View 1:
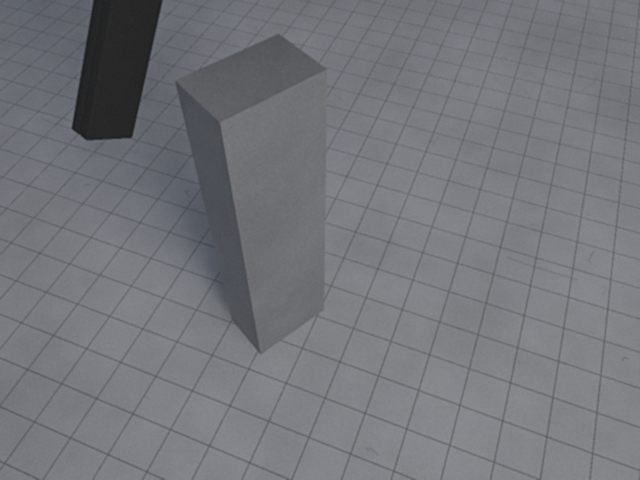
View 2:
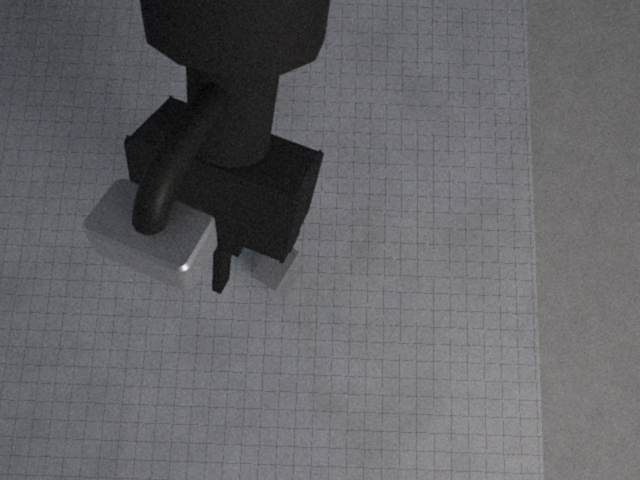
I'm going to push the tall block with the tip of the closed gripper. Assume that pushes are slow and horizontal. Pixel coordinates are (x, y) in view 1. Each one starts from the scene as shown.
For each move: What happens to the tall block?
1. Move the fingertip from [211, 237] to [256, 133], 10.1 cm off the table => It starts to tip over.
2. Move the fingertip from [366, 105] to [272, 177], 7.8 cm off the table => It starts to tip over.
